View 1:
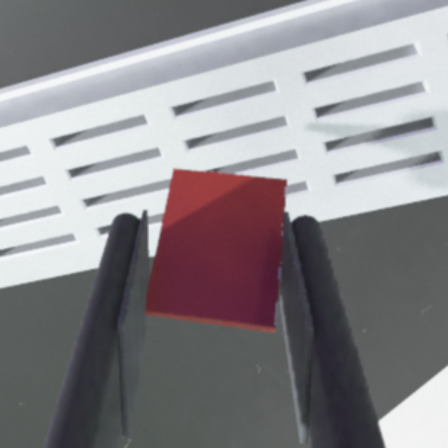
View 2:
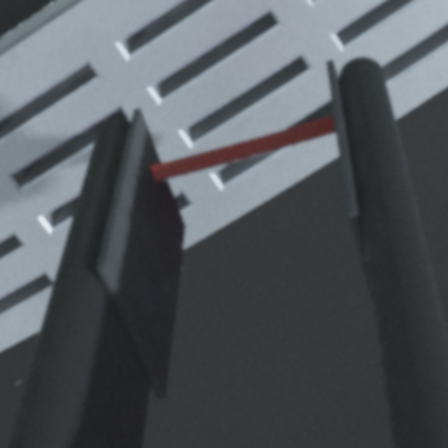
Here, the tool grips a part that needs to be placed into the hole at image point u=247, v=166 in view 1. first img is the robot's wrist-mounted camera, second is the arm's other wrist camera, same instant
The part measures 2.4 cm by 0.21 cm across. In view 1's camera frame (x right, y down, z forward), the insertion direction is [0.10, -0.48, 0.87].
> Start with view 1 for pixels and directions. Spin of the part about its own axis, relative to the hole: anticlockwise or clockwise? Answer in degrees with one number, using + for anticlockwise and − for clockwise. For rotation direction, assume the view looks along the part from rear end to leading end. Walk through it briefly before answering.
Across its leading end, its midline runs from (173, 170) to (287, 181)
Matched to the hole, that would run from (177, 180) to (285, 170)
So it's rolled about 18° clockwise
So: -18

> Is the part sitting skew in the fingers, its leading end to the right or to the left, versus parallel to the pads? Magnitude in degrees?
Right, 7°

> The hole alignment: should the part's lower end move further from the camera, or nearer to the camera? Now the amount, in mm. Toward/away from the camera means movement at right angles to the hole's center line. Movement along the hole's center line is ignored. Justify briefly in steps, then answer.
View 1: leading end at (229, 175), hole at (247, 166)
View 2: leading end at (251, 150), hole at (214, 57)
Let g be the gap along the axis, d the offset away from view 1's camera, and s the offset to the right in view 1
s ≈ -3.9 mm
In view 1 it looks 2.0 mm out along the axis: 0.57 g + 0.82 d + 0.02 s = 2.0
In view 2 it looks 13.2 mm out along the axis: 0.26 g - 0.87 d + 0.42 s = 13.2
Solving: g = 19.7 mm, d = -11.2 mm
So: Further, 11.2 mm

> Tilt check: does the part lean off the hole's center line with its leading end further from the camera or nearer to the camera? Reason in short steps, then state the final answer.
Leading end at (229, 175)
30 mm back along its center line: (210, 311)
If it were straight, that would be at (224, 277)
The difference has a component of 42.6 px further from the camera
At about 4.18 px/mm, that's 42.6 / 4.18 = 10.2 mm
Its rear end leans asin(10.2 / 30) = 20° that way, so its leading end points nearer to the camera
So: Nearer

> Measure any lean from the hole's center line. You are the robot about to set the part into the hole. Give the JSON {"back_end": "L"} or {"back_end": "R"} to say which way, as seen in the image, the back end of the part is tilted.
{"back_end": "L"}

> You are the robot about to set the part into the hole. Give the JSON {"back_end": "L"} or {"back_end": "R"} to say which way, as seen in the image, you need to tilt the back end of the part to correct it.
{"back_end": "R"}
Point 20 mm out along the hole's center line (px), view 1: (246, 219)
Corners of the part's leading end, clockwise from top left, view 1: (173, 167), (287, 178), (287, 184), (174, 173)
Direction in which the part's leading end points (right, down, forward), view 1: [0.17, -0.74, 0.65]
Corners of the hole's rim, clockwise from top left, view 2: (151, 88), (269, 11), (278, 24), (160, 101)
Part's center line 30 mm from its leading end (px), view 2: (247, 148)
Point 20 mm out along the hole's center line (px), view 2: (208, 90)
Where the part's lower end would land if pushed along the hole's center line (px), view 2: (253, 111)
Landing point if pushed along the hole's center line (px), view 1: (232, 126)
